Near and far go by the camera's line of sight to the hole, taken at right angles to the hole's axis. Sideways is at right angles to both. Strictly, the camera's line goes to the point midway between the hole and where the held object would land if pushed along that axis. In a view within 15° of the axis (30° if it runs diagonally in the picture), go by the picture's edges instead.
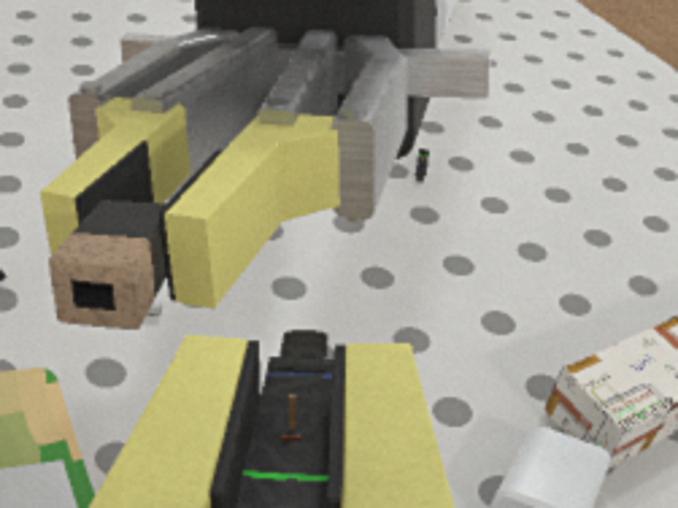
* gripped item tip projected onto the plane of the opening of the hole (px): [309, 313]
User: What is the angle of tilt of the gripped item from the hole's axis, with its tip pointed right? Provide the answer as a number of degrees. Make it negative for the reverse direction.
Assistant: 1
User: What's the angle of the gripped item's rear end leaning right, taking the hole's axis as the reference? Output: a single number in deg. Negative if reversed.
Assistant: -1
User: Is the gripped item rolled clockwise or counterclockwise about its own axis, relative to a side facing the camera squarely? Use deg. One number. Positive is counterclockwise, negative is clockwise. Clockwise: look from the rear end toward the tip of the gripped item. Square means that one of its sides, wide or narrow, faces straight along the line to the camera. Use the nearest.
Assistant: 6
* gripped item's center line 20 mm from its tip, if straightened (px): [295, 432]
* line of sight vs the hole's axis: 34 degrees
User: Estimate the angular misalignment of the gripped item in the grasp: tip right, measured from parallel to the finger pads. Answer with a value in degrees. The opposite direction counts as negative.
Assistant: 0
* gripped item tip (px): [306, 337]
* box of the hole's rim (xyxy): [70, 279, 115, 311]
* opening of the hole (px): [93, 295]
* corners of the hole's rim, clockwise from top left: [70, 279], [112, 283], [115, 311], [74, 307]
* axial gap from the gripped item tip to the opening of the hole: 6.1 mm
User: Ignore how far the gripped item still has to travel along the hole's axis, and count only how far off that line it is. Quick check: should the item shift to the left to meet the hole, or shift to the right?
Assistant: It should shift to the left.
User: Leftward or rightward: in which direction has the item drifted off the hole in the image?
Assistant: Rightward
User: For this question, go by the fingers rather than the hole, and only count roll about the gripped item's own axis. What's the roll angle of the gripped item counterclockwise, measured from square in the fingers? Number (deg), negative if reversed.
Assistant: 0
